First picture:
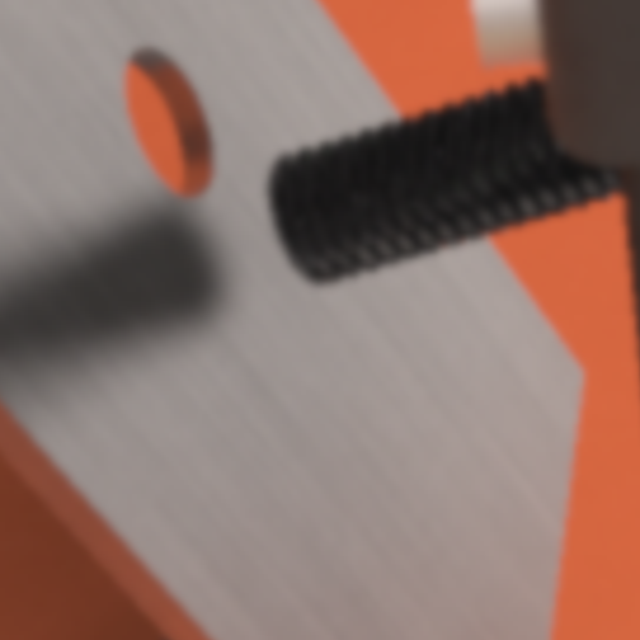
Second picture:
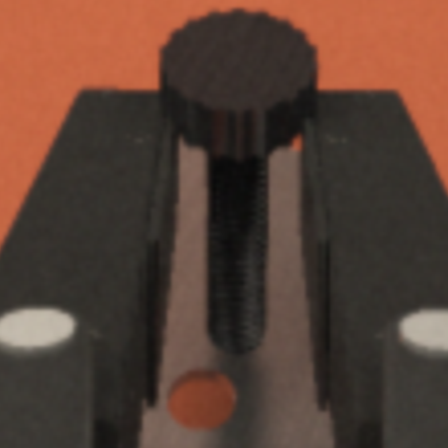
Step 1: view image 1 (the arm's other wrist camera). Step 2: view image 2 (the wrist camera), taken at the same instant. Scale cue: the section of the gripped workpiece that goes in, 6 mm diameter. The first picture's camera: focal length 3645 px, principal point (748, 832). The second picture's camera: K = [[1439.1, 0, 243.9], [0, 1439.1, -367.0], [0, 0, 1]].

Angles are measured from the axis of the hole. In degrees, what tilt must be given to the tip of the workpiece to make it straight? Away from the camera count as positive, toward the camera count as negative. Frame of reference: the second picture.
+3°
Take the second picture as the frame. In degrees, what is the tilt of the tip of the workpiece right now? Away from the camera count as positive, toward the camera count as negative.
-3°
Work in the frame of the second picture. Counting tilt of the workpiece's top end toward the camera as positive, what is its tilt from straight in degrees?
-3°
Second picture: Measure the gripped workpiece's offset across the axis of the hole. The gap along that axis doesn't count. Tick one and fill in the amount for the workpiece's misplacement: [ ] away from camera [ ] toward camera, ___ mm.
Away from camera, 5 mm
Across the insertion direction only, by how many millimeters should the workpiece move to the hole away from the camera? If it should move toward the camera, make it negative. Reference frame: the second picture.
-5 mm
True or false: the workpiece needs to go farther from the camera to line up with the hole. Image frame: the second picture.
False
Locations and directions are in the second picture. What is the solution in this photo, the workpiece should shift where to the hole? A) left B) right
A
